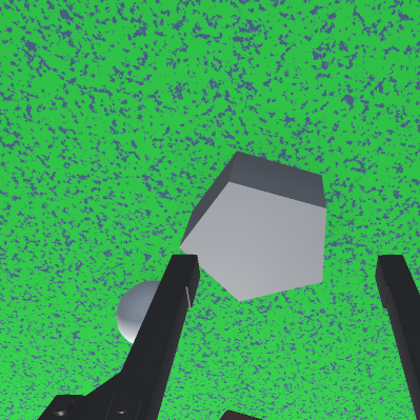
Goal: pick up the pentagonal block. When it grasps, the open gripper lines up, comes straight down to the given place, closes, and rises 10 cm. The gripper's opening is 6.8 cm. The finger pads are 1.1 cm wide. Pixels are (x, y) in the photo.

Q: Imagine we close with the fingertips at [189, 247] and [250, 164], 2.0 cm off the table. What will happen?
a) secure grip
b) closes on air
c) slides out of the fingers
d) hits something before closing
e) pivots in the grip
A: a
